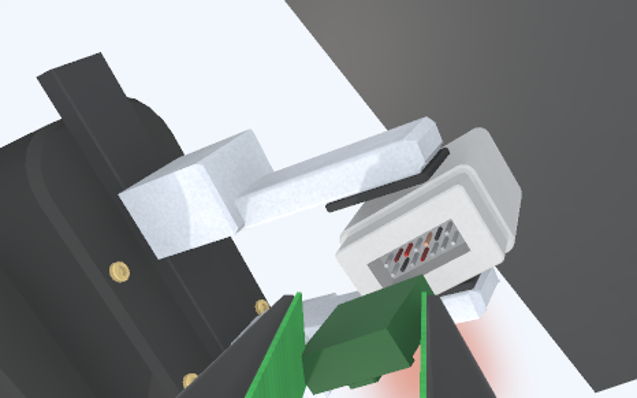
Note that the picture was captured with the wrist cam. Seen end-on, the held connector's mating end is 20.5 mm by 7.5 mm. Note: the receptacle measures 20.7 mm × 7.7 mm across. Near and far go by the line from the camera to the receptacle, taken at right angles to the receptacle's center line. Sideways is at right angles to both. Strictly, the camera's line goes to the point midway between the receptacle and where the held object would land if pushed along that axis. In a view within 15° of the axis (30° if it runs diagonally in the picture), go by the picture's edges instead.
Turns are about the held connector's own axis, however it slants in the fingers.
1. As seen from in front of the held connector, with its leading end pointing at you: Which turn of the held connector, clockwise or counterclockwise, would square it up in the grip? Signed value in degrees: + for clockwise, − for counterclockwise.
-31
